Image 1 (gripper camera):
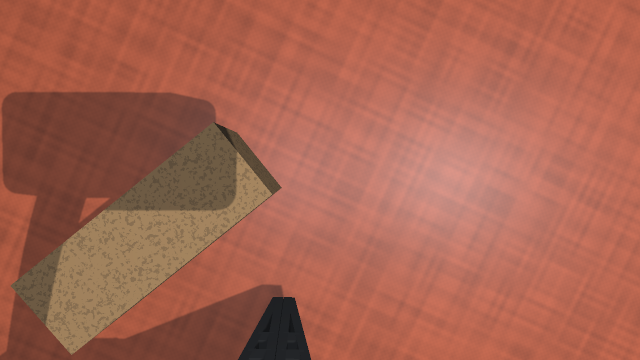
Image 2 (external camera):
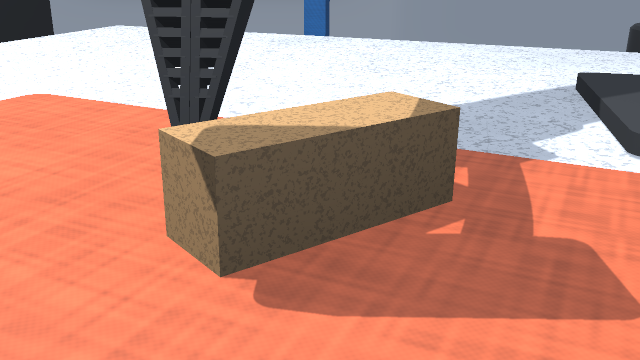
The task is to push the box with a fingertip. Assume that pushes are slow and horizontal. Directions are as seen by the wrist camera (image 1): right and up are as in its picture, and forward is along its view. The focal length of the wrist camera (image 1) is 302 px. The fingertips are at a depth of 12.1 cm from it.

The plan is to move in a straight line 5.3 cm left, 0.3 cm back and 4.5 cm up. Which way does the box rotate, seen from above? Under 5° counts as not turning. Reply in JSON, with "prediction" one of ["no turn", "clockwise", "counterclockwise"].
{"prediction": "counterclockwise"}

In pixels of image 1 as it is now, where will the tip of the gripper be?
(146, 193)

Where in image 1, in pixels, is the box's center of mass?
(164, 230)

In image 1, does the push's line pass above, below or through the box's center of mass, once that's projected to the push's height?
Above it
